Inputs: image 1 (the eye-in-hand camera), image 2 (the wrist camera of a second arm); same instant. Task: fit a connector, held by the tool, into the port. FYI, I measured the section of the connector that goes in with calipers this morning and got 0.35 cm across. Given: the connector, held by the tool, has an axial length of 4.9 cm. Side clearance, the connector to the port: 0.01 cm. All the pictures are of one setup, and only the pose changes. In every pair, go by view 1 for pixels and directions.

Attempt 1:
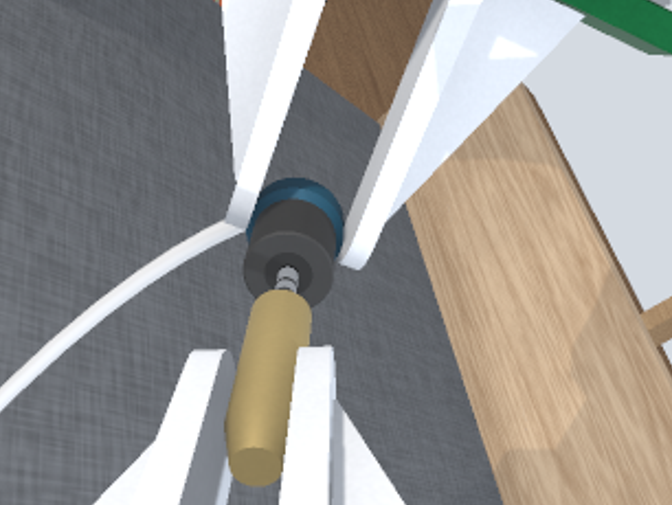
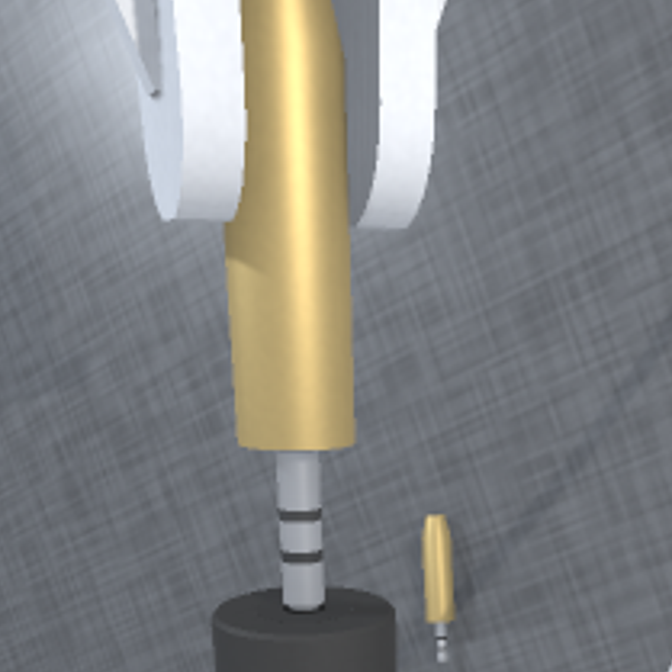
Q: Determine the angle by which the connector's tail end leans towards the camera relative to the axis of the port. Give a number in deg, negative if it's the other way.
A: 0

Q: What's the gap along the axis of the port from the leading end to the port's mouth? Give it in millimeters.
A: 0.2 mm

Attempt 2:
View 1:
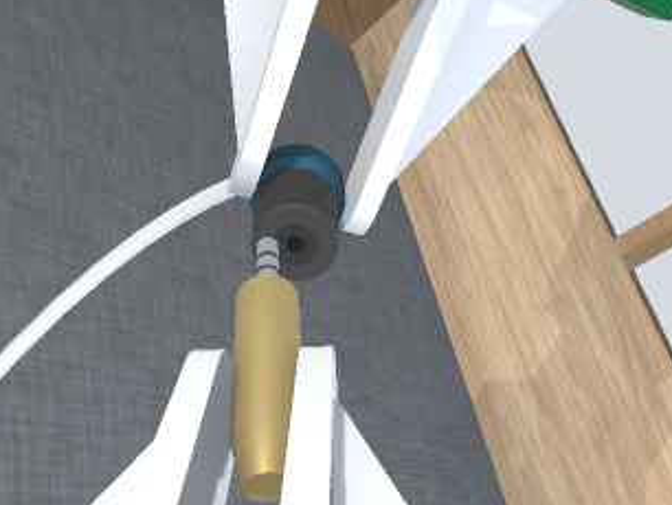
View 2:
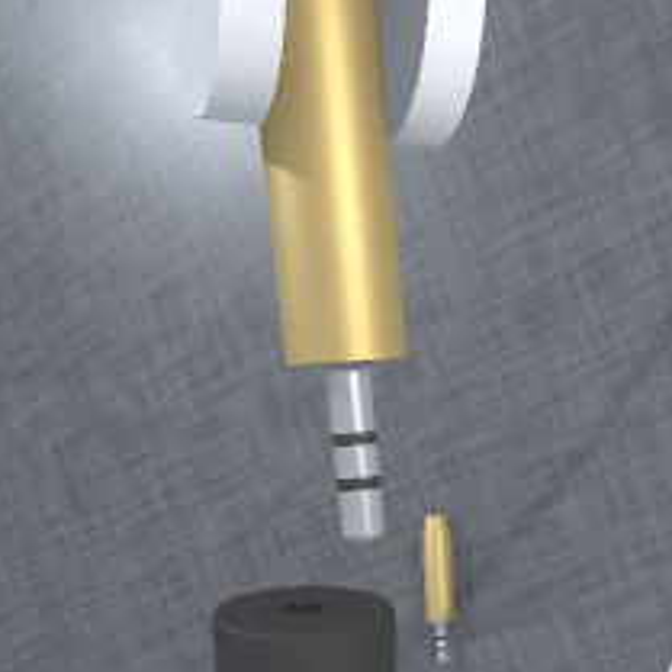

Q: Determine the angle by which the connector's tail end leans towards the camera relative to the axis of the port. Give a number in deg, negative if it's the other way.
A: -6

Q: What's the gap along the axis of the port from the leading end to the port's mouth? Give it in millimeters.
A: 6.6 mm

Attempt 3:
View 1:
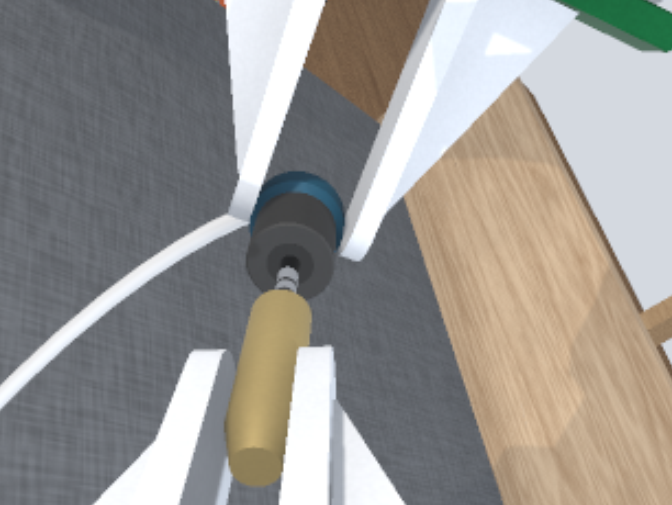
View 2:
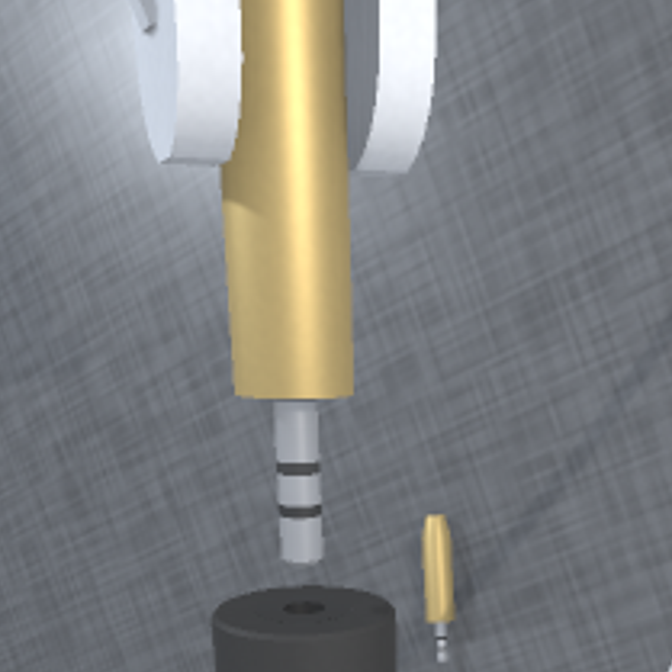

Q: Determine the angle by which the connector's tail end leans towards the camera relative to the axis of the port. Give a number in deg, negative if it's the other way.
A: 0

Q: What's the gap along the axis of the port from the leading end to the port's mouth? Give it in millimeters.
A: 4.0 mm

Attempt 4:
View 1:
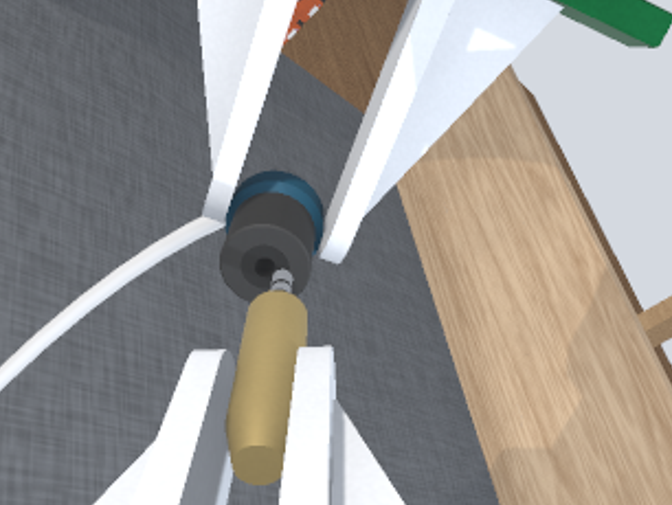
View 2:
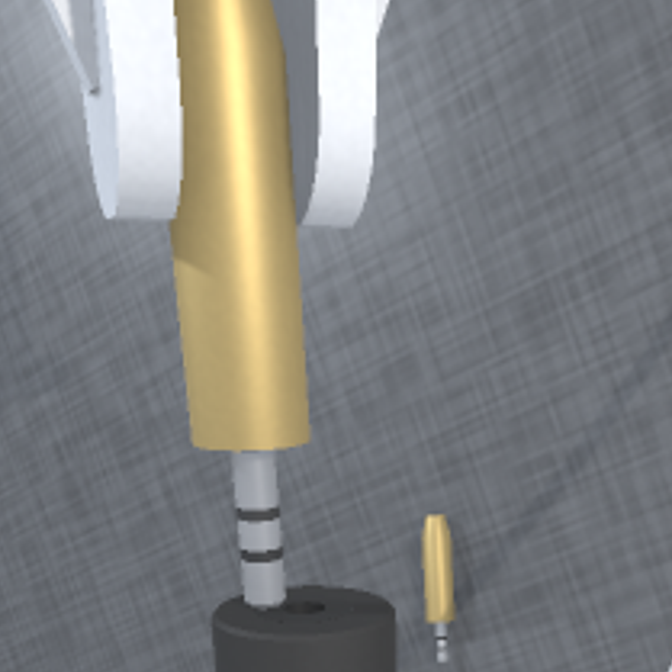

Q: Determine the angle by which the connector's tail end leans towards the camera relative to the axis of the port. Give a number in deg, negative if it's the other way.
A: 1

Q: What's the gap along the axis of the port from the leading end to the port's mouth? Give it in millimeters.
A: 0.2 mm

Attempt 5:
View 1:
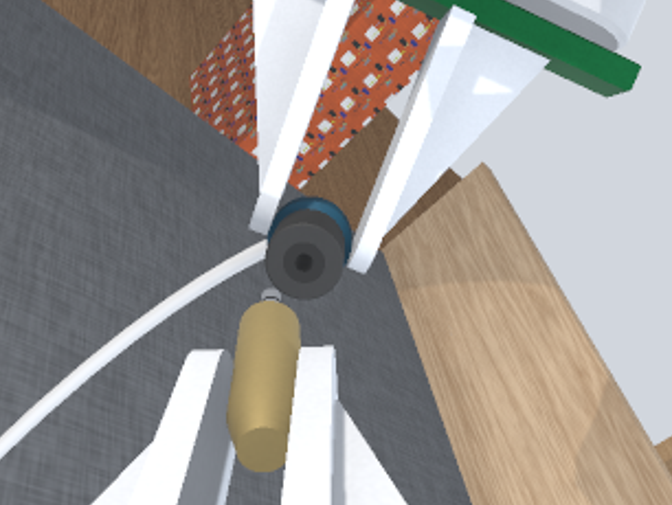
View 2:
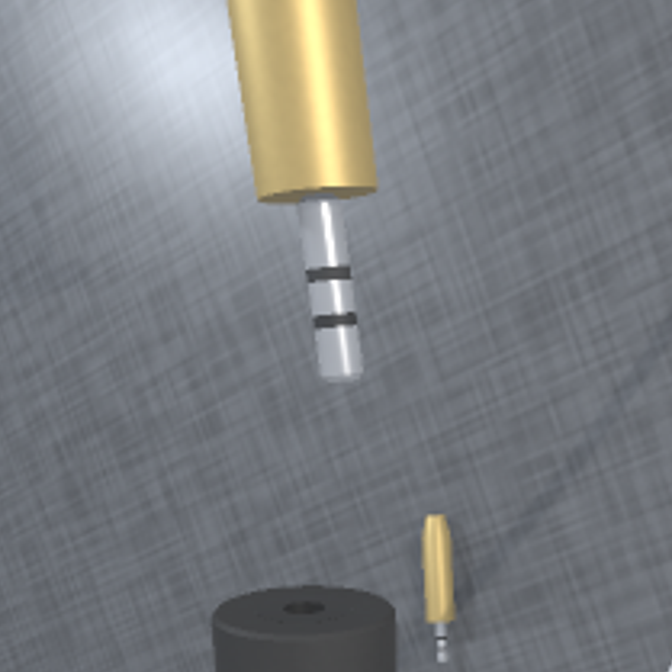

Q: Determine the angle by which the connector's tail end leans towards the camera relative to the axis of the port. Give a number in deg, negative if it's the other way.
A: -2

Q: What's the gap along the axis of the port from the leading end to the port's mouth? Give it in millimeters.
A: 18.9 mm
